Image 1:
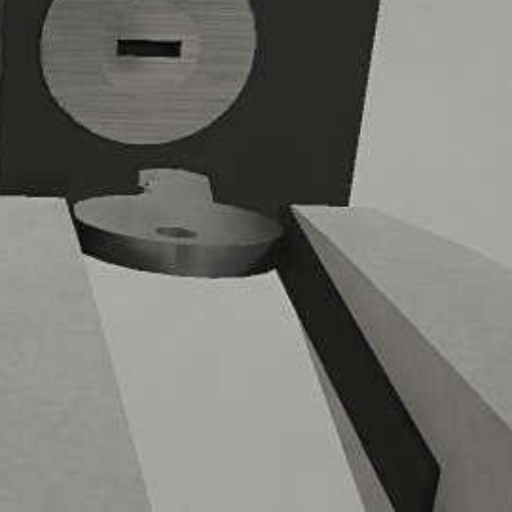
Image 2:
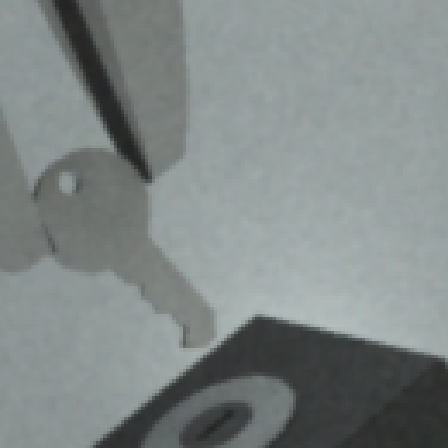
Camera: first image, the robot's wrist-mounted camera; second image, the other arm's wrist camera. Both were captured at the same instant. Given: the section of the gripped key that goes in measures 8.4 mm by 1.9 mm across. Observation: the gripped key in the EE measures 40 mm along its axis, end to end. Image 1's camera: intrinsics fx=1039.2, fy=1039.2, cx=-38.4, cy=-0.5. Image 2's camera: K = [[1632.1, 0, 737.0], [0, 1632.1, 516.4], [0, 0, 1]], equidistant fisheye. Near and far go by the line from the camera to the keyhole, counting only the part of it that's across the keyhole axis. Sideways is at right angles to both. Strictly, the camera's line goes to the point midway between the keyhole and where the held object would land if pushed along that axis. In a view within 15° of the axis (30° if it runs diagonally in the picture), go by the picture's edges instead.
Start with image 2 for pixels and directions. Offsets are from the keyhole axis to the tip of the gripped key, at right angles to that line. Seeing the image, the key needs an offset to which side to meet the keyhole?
The left
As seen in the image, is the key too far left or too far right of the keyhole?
Too far right
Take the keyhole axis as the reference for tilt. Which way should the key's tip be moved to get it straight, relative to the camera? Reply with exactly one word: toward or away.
away
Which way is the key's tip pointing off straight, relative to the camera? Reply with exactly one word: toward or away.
toward
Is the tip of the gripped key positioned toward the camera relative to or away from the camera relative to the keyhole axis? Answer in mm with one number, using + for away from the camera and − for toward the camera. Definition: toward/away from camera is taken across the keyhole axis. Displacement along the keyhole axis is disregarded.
-8.7
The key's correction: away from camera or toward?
Away from the camera.
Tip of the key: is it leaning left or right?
Right.
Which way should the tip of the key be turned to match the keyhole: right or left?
Left
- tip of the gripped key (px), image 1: [171, 176]
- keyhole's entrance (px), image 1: [148, 48]
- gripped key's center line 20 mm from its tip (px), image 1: [173, 210]
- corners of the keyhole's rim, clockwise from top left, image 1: [117, 39], [181, 41], [180, 57], [116, 55]
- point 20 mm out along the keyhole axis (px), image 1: [174, 104]
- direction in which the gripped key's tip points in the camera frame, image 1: [0.19, -0.01, 0.98]
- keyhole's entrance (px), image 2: [215, 425]
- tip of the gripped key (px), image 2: [209, 342]
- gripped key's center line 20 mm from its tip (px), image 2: [131, 256]
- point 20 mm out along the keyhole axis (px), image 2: [171, 333]
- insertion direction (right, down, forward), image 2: [0.21, 0.76, 0.61]
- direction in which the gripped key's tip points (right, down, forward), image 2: [0.53, 0.67, 0.53]
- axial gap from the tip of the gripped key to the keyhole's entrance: 19.4 mm
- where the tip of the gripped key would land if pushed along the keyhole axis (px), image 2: [251, 434]
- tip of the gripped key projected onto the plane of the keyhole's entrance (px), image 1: [147, 114]
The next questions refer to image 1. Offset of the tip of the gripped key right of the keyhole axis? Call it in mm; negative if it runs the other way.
-3.7
